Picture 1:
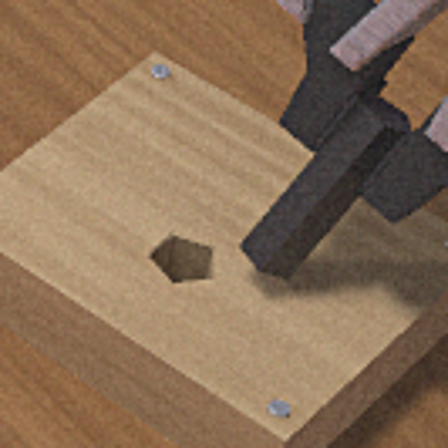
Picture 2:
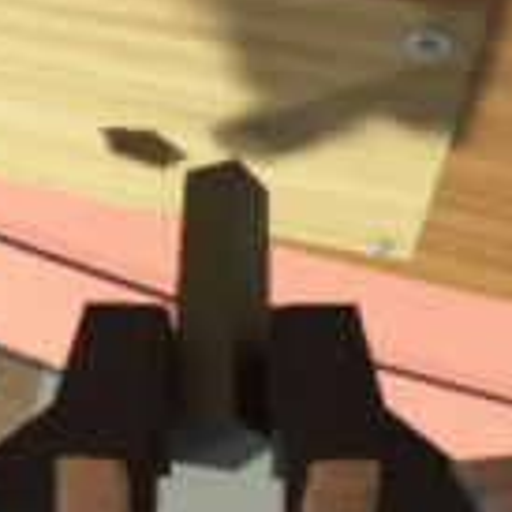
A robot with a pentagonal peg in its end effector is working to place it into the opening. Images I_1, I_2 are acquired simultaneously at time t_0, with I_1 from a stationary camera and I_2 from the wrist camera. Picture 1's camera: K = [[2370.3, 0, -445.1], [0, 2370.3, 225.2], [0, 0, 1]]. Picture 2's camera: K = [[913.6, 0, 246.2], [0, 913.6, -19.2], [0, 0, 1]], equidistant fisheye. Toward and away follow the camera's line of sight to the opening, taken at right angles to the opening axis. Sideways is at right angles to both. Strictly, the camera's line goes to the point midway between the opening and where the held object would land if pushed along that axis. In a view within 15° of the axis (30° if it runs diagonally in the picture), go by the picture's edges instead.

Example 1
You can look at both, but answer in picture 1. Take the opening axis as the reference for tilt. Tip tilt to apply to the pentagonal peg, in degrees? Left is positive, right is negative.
-22°
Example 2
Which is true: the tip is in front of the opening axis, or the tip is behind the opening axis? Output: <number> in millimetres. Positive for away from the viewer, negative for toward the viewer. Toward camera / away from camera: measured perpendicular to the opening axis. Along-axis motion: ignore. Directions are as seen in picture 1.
-0.9
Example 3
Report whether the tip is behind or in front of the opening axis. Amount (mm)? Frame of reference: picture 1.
In front, 0.9 mm
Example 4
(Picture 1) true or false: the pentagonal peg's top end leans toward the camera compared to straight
false
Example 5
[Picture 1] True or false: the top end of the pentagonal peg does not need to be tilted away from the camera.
True
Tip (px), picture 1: [264, 258]
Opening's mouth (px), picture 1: [184, 258]
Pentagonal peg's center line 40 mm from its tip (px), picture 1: [382, 120]
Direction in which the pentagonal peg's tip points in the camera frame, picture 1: [-0.42, 0.70, 0.57]
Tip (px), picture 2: [222, 190]
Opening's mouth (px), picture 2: [143, 149]
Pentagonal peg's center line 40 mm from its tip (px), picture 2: [216, 431]
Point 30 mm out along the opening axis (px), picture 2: [86, 332]
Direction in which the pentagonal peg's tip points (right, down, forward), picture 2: [0.00, -0.50, 0.87]
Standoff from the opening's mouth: 6.5 mm
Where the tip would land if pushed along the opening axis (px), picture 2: [233, 150]
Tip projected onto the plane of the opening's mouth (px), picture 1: [258, 279]
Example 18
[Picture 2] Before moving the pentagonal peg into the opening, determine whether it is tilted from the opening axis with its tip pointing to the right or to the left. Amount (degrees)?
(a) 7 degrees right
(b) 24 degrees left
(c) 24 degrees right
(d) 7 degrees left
d
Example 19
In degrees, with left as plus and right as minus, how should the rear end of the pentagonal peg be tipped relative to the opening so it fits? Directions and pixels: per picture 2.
+7°
